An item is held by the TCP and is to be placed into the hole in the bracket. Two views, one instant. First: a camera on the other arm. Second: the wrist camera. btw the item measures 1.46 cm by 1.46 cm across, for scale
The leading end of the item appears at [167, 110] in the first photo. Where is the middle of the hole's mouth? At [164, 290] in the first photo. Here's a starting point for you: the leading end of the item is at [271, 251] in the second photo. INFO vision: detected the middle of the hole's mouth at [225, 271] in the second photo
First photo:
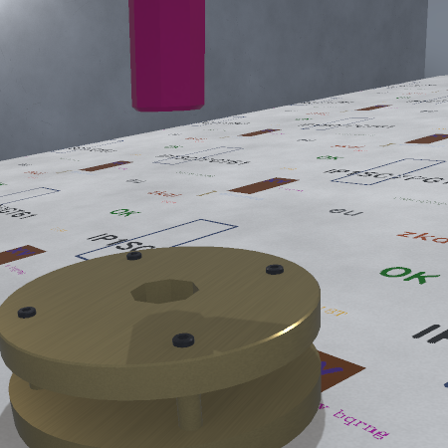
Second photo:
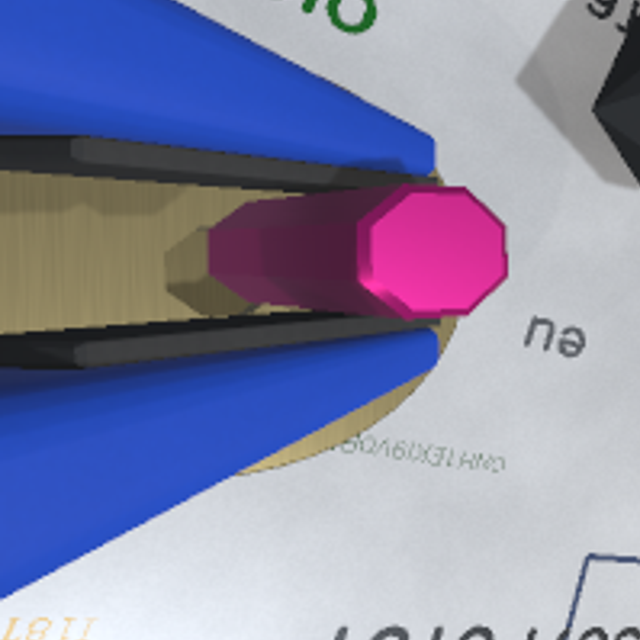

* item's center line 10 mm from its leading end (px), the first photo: [167, 60]
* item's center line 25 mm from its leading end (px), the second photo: [332, 251]
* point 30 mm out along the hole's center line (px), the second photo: [288, 259]
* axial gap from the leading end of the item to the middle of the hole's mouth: 42 mm
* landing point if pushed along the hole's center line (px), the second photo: [183, 269]
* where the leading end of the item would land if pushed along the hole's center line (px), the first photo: [183, 293]
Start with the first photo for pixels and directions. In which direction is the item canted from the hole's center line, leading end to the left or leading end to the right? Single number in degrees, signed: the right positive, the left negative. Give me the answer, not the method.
-4.2
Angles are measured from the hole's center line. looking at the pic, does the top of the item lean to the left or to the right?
right
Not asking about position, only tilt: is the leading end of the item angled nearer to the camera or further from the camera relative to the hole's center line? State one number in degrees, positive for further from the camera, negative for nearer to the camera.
-2.3
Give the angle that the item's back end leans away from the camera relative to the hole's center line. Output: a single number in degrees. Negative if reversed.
2.3
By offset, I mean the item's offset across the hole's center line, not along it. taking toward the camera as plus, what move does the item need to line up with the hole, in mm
-3 mm
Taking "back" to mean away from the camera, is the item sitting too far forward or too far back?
too far forward
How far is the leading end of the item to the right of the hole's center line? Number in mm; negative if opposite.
5
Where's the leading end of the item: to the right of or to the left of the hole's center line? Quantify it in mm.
5 mm right
